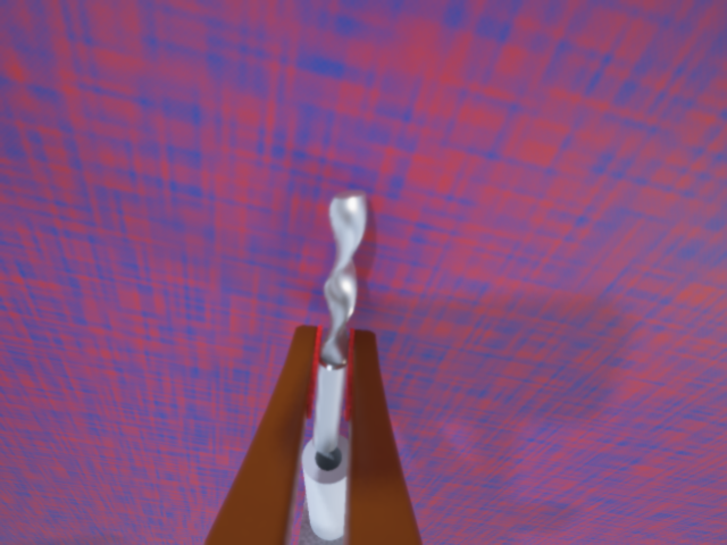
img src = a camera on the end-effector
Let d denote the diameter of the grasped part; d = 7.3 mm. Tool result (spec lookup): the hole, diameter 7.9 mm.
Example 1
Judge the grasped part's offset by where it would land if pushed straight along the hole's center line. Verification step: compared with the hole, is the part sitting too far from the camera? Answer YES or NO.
YES

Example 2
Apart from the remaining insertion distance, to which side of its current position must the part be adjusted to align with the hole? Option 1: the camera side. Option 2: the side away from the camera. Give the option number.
1

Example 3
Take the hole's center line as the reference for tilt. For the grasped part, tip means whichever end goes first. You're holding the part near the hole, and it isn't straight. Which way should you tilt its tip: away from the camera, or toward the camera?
away

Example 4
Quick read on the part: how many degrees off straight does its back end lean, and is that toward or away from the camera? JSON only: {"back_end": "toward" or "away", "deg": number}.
{"back_end": "away", "deg": 8}

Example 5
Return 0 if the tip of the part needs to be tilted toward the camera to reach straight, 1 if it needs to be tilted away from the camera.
1

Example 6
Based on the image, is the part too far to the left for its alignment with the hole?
Yes

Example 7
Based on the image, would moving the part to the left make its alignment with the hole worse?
Yes

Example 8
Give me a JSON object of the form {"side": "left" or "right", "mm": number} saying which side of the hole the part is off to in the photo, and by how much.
{"side": "left", "mm": 0.9}

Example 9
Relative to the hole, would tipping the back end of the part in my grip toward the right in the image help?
No
